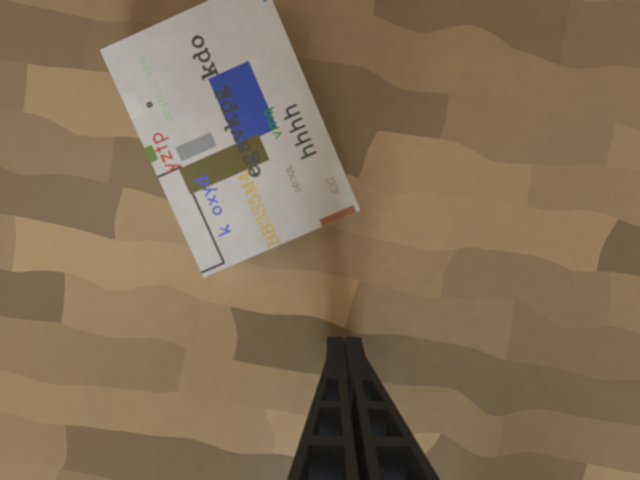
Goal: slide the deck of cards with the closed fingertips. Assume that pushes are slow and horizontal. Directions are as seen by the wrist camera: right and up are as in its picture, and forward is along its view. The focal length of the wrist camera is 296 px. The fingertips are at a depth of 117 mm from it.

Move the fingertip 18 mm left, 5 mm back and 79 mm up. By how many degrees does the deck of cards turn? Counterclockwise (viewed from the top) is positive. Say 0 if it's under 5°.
21

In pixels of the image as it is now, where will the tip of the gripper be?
[296, 150]

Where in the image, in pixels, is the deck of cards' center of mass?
[238, 138]

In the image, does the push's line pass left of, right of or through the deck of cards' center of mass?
Right of it

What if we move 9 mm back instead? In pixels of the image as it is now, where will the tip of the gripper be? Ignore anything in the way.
[345, 363]

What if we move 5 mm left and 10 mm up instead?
[330, 329]

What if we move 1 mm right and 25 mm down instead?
[346, 416]
